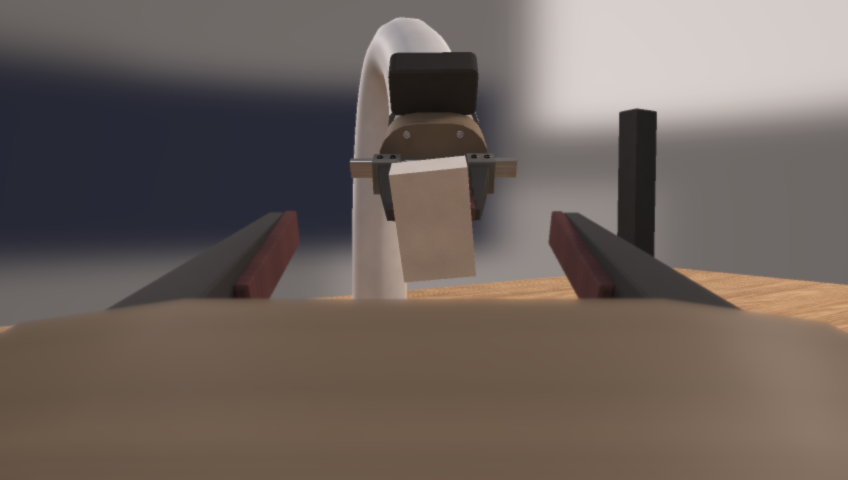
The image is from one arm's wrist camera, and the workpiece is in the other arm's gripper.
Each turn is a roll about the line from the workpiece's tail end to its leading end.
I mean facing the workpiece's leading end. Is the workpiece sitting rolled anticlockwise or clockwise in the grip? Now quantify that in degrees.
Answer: 6° anticlockwise
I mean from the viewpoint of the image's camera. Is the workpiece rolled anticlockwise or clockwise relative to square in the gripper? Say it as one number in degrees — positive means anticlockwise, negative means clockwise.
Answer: 6
